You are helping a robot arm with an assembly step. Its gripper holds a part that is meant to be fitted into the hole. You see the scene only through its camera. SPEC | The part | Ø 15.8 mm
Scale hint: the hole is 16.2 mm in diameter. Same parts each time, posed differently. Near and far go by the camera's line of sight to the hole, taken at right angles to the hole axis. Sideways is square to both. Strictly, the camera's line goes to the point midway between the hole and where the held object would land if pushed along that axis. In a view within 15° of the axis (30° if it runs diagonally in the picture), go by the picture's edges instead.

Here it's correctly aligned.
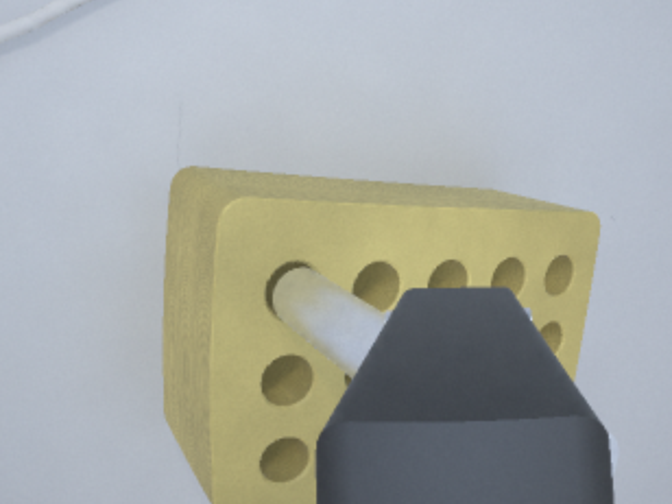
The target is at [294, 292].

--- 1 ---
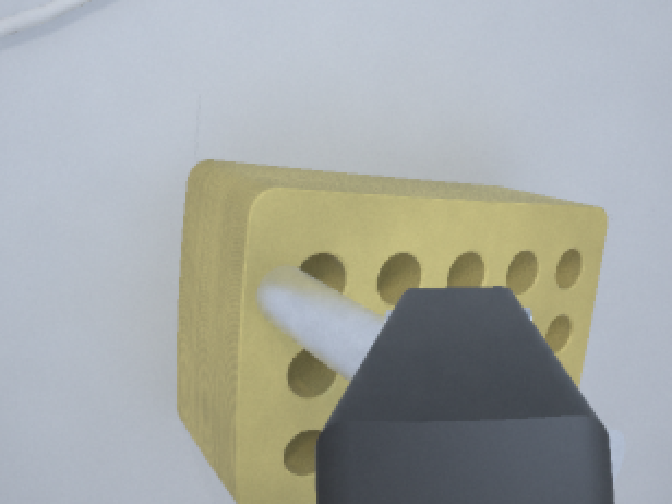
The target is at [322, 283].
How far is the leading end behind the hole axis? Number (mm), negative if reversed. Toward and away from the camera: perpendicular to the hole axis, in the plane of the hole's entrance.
-8.9
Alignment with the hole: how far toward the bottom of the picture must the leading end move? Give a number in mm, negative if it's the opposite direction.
-8.3
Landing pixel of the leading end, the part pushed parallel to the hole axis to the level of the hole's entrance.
[281, 293]

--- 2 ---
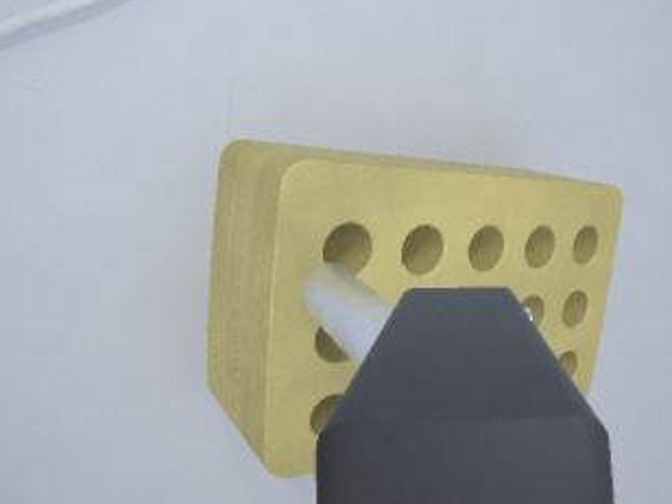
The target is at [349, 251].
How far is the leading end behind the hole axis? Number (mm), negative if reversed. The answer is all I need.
-4.4
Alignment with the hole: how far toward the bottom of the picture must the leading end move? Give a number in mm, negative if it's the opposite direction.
-12.5
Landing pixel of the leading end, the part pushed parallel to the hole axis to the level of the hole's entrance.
[316, 282]

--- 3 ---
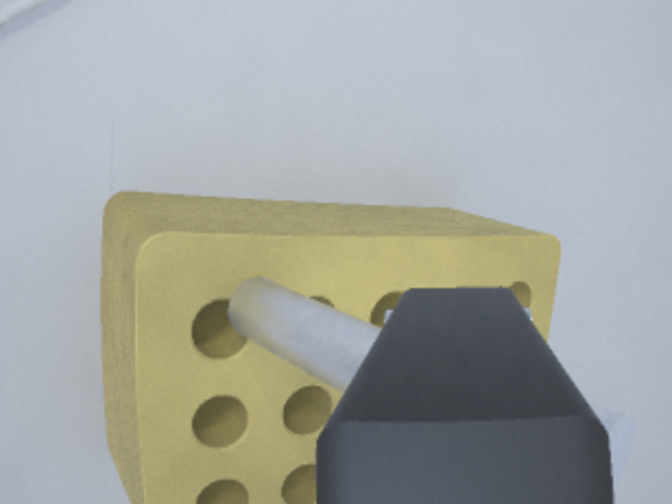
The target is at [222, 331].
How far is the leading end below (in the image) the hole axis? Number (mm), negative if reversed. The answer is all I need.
-5.6
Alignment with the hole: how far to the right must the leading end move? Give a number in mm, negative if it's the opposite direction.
-8.7
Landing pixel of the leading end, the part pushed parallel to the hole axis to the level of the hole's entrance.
[251, 303]

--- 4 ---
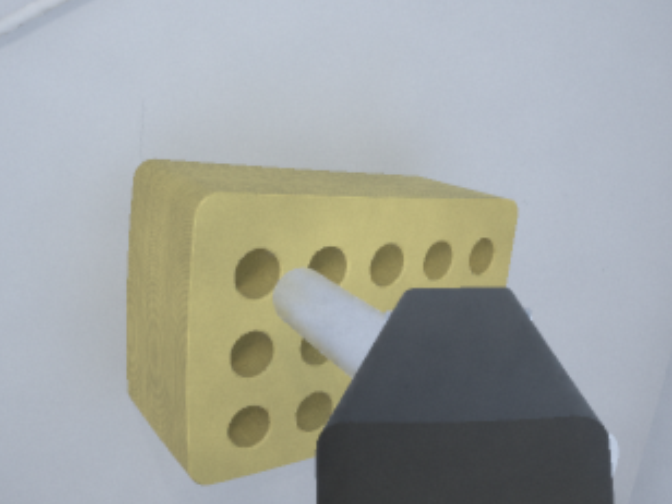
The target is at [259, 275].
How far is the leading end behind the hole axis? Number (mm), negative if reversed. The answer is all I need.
-4.8
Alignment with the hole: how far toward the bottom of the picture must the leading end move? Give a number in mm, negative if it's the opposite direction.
1.0
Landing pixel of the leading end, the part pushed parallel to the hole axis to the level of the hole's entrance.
[249, 265]

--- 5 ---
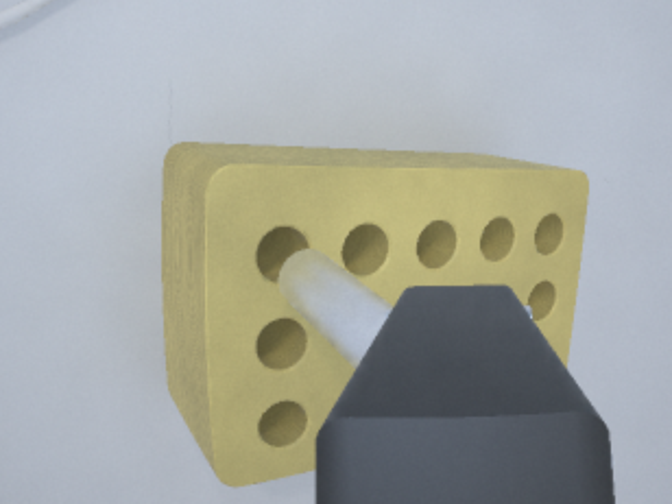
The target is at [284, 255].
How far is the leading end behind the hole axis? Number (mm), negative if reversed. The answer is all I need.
3.1
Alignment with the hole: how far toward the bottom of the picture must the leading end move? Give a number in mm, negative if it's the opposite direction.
-1.5
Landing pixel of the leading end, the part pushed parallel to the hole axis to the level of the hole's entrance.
[289, 266]

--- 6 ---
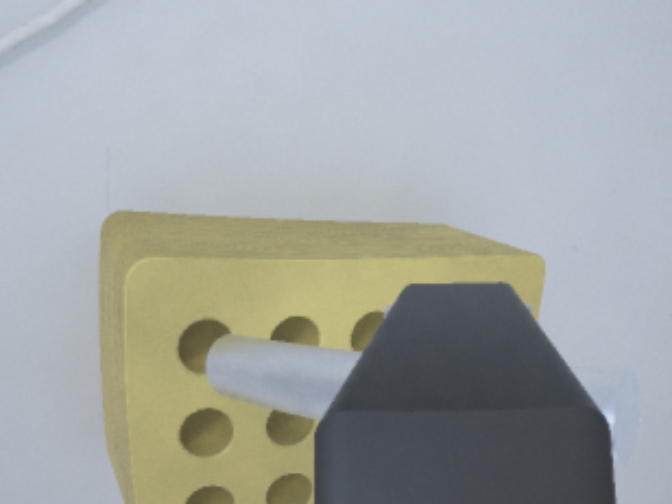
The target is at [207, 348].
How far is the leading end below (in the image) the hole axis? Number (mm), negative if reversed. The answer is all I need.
-1.8
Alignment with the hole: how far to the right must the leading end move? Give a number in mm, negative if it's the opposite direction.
-1.7
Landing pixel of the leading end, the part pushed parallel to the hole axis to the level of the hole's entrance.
[212, 341]
